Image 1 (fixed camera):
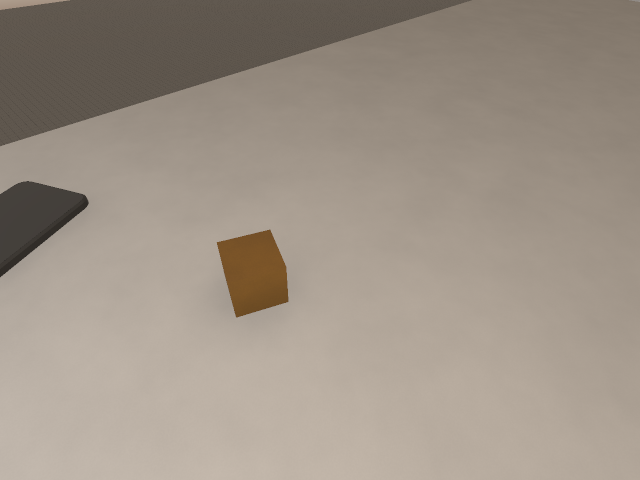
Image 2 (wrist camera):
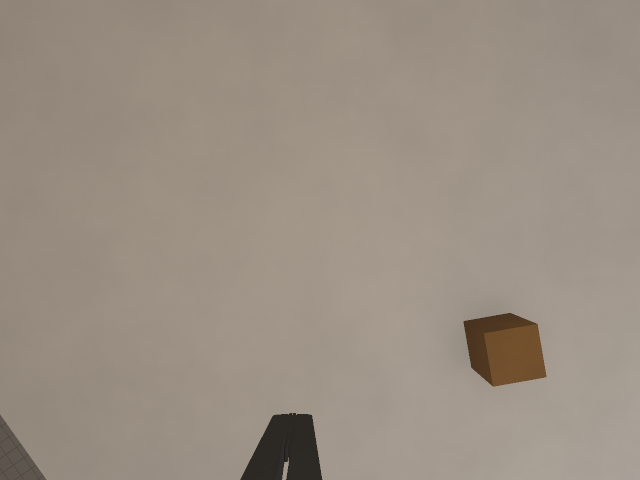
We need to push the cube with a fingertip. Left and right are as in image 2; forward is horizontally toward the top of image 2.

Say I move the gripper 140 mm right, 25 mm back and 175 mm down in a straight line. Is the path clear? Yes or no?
No
